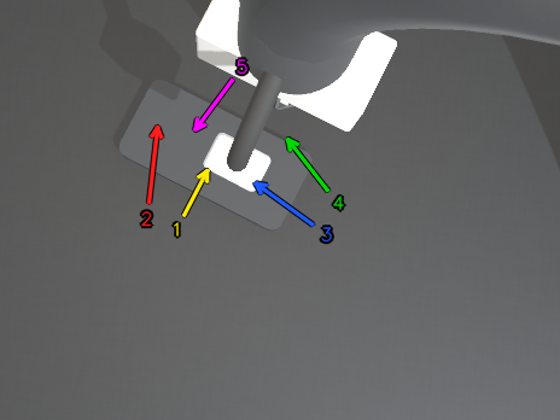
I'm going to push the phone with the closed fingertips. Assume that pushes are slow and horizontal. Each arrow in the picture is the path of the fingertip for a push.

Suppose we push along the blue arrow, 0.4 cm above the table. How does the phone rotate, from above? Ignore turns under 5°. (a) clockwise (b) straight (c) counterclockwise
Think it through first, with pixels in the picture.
The push goes from (312, 224) to (255, 183).
In the picture, it goes mostly left.
The center of mass is at (215, 155).
The push's line passes through the center of mass.
Pushing left, through the center of mass, slides it with almost no turn.
Answer: b
